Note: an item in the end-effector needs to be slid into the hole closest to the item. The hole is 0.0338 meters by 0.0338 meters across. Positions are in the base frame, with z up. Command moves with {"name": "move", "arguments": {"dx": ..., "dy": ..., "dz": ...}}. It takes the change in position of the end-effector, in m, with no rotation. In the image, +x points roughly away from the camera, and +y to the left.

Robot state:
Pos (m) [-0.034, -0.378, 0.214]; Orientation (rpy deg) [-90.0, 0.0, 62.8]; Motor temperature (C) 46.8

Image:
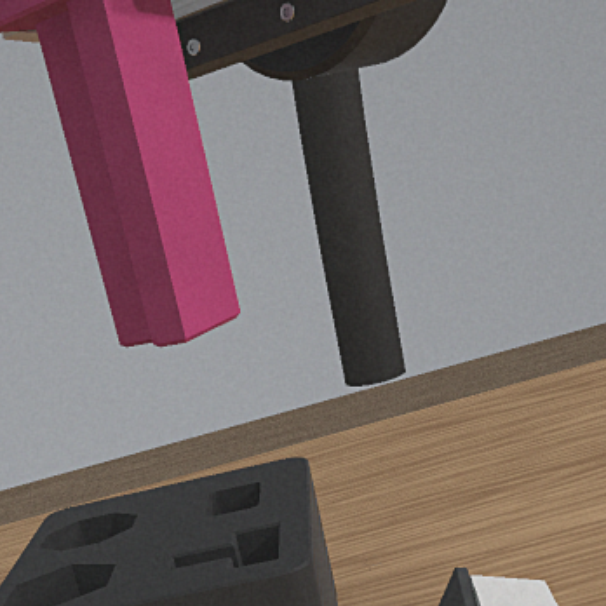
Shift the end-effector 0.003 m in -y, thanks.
{"name": "move", "arguments": {"dx": 0.000, "dy": -0.003, "dz": 0.000}}
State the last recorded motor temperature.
46.8 C
